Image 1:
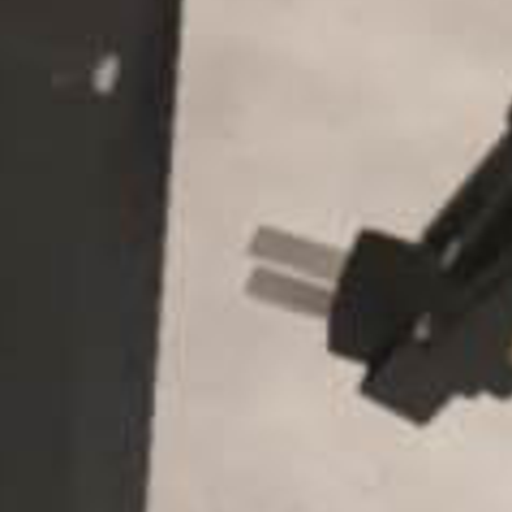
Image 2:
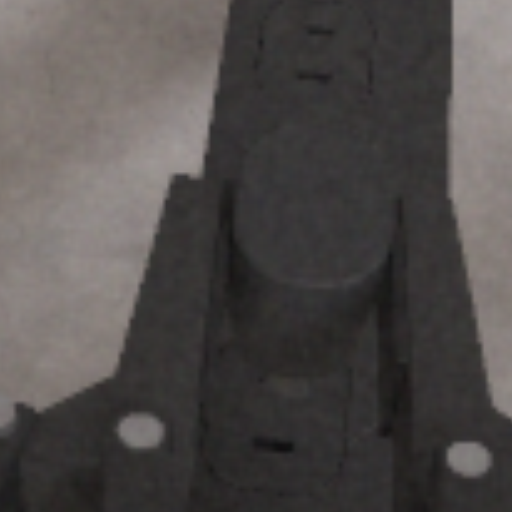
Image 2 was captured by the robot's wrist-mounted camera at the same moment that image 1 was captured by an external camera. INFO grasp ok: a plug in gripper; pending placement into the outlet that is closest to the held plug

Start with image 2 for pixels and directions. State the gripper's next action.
It's lined up and straight, so guide it straight in.
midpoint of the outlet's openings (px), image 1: (136, 221)
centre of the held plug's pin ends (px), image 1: (251, 259)
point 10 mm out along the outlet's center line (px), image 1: (187, 238)
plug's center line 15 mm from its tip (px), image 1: (328, 284)
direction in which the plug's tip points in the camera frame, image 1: [-0.93, -0.33, 0.16]
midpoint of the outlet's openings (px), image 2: (277, 411)
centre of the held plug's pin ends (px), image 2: (287, 356)
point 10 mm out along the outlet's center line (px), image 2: (281, 388)
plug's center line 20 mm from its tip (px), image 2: (298, 297)
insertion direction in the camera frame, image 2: [-0.03, 0.69, 0.72]
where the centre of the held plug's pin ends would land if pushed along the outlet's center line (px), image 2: (278, 411)
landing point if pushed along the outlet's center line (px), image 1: (136, 222)
